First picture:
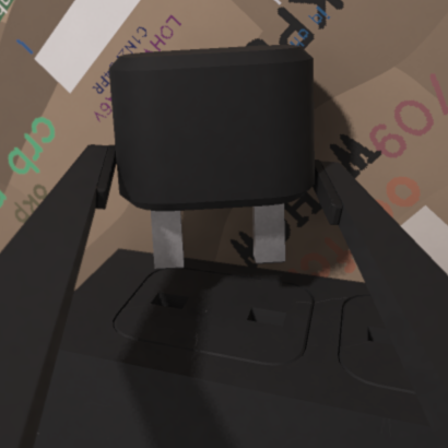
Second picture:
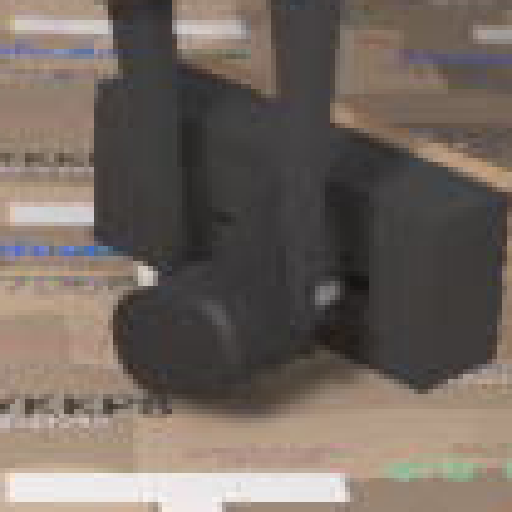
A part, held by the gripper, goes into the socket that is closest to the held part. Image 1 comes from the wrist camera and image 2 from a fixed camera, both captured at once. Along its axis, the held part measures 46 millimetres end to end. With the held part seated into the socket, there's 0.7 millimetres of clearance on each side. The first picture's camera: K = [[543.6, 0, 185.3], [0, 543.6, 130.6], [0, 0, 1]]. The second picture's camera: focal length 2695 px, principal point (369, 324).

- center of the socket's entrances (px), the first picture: (216, 308)
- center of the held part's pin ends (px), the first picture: (219, 263)
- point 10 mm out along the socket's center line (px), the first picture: (217, 266)
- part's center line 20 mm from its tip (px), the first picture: (215, 175)
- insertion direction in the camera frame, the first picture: [0.01, 0.98, 0.22]
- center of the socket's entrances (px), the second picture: (325, 268)
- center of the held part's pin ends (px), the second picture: (297, 287)
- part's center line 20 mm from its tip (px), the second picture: (243, 312)
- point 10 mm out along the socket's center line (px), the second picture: (297, 279)
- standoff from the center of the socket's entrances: 10 mm
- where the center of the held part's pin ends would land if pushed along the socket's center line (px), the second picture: (324, 276)
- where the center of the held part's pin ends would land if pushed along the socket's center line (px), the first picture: (219, 303)
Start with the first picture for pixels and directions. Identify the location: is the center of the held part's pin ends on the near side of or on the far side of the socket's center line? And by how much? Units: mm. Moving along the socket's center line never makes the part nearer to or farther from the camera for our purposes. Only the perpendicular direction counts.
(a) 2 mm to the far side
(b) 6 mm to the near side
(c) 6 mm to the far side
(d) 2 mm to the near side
a
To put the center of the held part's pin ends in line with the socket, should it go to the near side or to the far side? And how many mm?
2 mm to the near side
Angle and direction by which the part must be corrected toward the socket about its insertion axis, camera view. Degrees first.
19° clockwise
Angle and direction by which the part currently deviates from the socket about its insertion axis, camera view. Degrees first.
19° counterclockwise
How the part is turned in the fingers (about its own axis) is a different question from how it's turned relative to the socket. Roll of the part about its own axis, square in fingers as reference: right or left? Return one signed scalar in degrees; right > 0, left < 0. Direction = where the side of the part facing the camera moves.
-1
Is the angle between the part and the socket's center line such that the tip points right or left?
right
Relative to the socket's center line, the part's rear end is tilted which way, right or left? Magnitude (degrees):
3 deg left
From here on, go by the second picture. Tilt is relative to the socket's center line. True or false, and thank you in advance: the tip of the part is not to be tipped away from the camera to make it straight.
True
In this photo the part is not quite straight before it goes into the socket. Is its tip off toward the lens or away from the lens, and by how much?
Away from the lens, 2°
